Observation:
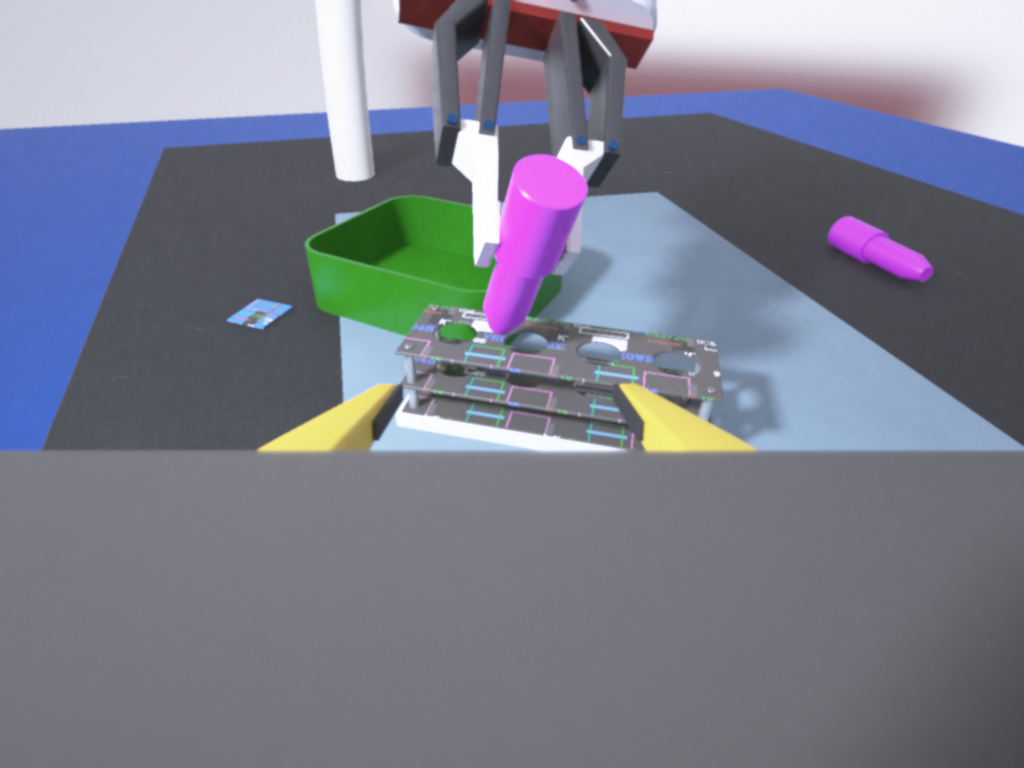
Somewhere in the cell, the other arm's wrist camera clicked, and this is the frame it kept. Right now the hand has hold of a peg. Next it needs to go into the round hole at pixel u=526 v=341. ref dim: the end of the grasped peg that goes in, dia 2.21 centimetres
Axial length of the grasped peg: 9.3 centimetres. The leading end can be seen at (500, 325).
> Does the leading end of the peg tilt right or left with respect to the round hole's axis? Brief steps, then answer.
Leading end at (500, 325)
50 mm back along its center line: (523, 258)
If it were straight, that would be at (501, 230)
The difference has a component of 23.1 px right
At about 2.24 px/mm, that's 23.1 / 2.24 = 10.3 mm
Its top leans asin(10.3 / 50) = 12° that way, so its leading end points left
Answer: Left
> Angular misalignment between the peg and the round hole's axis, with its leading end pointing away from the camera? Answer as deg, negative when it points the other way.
23
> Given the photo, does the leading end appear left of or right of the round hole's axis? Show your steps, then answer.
Leading end at (500, 325), round hole at (526, 341)
Gap along the axis ≈ 11.6 mm
Pushed straight in, it lands at (500, 344)
Its miss has a component of 26.4 px left
Scale that way ≈ 1.91 px/mm
Offset = 26.4 / 1.91 = 13.8 mm
Answer: Left
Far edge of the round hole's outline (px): (526, 330)
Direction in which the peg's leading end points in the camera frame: [-0.22, 0.50, 0.84]
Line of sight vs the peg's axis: 38°
